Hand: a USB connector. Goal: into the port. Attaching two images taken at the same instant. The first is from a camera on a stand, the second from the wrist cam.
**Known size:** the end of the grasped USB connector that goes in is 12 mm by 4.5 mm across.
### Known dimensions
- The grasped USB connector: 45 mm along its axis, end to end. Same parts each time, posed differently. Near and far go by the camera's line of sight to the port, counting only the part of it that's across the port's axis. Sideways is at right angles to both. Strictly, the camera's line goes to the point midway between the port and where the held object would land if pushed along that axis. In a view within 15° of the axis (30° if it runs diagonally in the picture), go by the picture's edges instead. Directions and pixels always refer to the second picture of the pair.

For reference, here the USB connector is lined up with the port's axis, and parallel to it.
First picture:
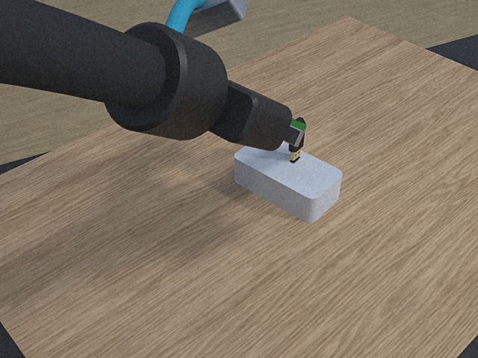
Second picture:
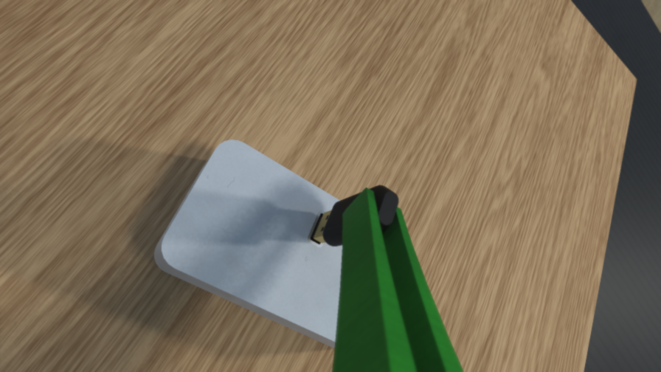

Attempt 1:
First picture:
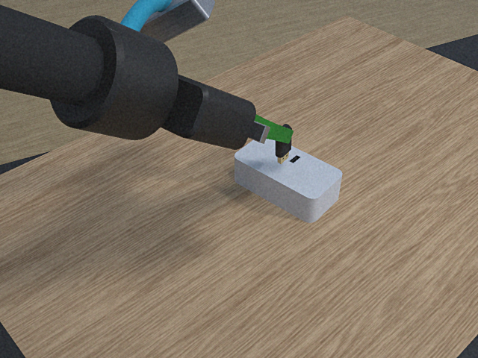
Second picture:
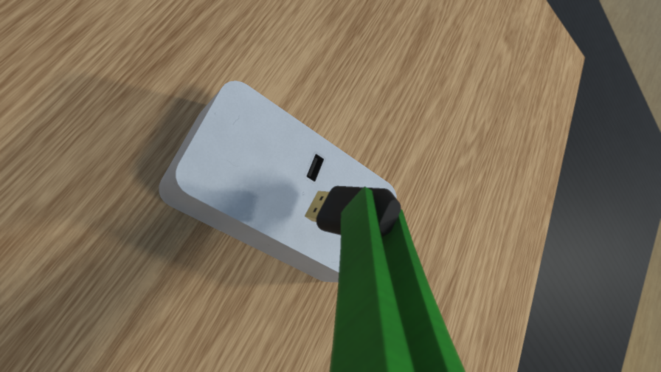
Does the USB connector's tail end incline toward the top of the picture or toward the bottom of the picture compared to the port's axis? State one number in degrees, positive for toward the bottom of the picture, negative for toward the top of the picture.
11

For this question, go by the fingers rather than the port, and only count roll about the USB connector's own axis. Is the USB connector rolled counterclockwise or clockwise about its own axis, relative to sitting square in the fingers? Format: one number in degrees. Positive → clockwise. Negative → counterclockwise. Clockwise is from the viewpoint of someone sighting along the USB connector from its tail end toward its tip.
2

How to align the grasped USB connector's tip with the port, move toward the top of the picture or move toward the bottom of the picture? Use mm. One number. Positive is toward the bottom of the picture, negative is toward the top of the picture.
-15.4
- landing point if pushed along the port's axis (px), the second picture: (299, 209)

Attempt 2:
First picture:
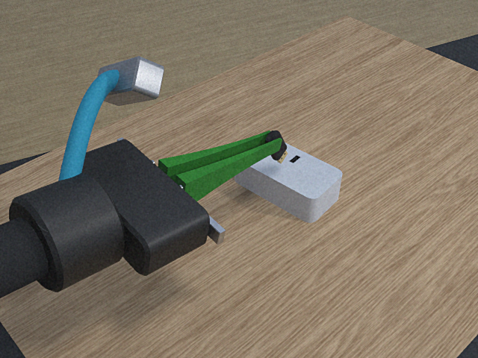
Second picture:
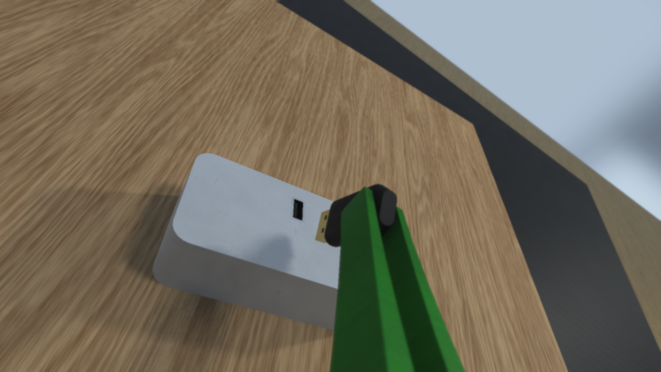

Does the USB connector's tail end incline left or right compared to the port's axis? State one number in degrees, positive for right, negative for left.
14

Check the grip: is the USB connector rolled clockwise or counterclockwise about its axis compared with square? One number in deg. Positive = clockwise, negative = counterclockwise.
-10

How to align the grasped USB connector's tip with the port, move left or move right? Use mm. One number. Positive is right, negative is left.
-13.4
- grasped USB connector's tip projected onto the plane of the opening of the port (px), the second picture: (301, 253)

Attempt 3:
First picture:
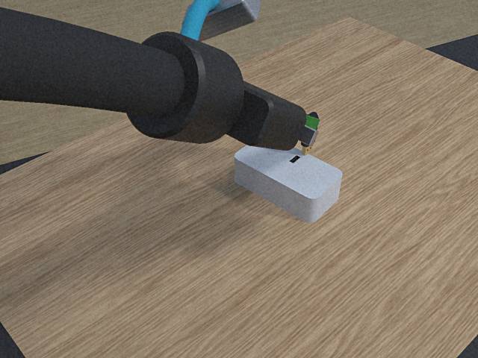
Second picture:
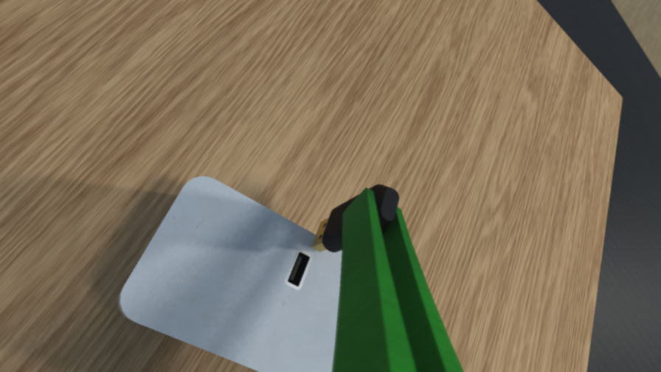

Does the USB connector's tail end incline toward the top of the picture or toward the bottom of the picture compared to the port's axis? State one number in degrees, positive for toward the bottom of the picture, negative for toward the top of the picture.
-3

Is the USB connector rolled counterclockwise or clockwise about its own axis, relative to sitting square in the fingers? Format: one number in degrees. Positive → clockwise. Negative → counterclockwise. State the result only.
0

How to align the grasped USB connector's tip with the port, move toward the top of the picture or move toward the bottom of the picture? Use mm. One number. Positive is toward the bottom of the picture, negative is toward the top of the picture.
9.8
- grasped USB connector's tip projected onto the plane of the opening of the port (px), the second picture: (319, 237)

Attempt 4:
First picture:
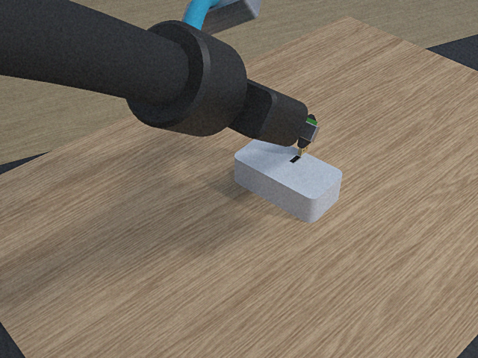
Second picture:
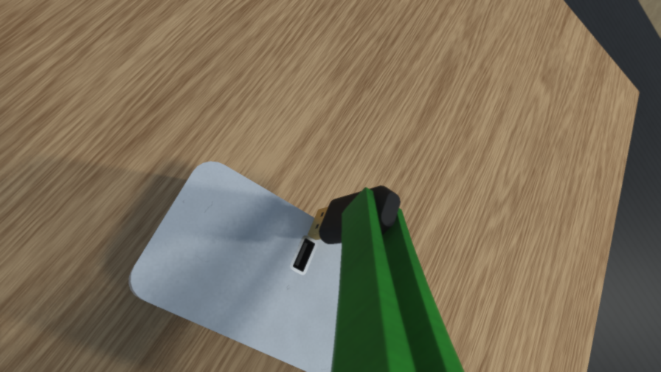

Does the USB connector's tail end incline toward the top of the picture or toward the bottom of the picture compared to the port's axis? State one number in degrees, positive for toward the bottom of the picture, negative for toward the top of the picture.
3

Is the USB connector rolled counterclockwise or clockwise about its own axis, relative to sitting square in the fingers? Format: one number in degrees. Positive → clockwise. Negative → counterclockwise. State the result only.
0

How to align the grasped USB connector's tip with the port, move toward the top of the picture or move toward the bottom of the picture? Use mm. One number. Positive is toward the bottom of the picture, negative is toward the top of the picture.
10.3
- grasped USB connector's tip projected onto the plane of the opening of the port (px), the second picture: (316, 224)
